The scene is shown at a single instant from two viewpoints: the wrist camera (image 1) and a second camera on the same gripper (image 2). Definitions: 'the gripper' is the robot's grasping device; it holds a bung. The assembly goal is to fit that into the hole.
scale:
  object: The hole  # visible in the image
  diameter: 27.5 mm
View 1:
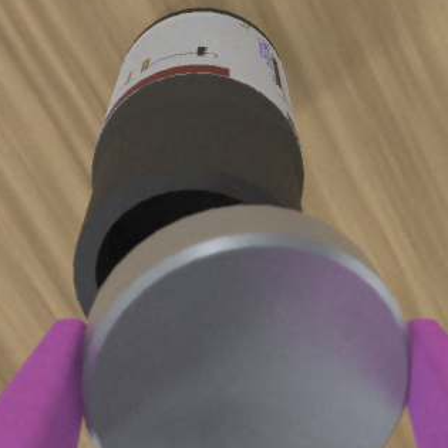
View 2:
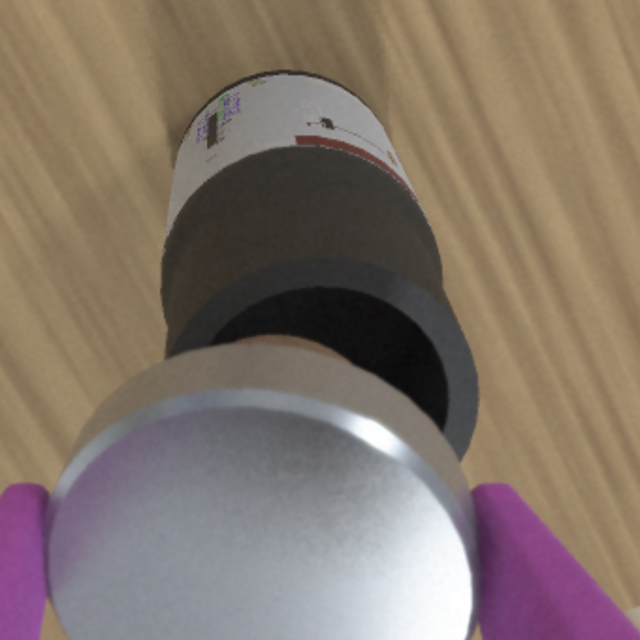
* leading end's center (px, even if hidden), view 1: (223, 282)
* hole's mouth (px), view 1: (192, 276)
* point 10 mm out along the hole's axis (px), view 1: (190, 318)
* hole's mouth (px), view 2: (319, 405)
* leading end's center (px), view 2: (279, 425)
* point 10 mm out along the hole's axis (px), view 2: (327, 456)
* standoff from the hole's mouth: 2.8 mm
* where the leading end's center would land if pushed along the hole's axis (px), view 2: (278, 412)
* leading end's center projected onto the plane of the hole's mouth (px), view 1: (223, 271)
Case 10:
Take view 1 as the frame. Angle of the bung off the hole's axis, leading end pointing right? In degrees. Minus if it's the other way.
-7
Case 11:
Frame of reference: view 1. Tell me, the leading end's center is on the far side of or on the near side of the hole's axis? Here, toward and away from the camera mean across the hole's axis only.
near side
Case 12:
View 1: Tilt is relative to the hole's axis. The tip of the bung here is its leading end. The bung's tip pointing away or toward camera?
away
